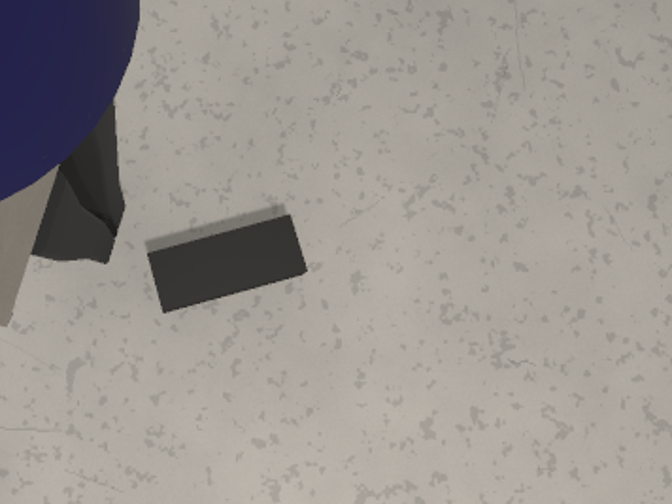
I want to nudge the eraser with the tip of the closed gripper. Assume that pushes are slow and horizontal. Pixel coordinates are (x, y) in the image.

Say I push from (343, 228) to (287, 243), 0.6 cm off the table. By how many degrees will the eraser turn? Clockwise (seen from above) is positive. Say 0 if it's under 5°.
0
